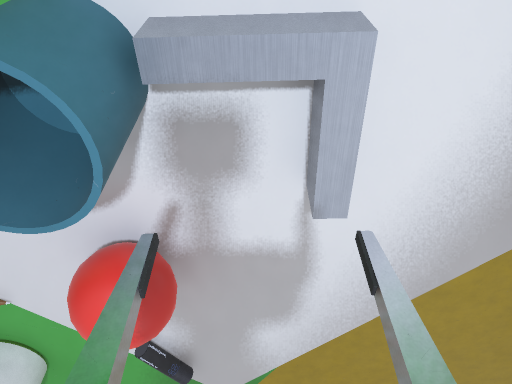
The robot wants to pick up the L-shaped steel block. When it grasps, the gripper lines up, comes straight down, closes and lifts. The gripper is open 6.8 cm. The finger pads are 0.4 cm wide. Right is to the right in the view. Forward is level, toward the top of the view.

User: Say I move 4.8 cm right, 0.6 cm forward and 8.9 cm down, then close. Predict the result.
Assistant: It's held firmly, and lifts cleanly.

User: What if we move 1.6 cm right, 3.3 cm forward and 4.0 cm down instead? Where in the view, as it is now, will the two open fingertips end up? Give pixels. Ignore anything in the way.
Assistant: [207, 98] and [389, 95]
